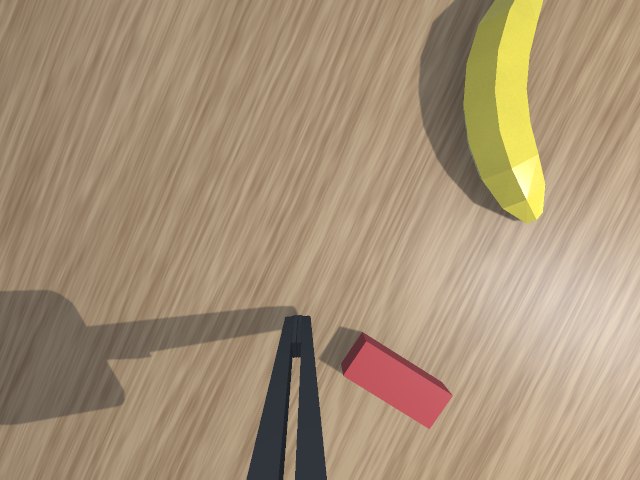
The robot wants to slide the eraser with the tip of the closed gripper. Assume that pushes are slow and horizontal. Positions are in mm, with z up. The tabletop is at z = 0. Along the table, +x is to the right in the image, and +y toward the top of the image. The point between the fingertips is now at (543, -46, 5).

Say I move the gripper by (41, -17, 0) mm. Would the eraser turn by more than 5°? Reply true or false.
true
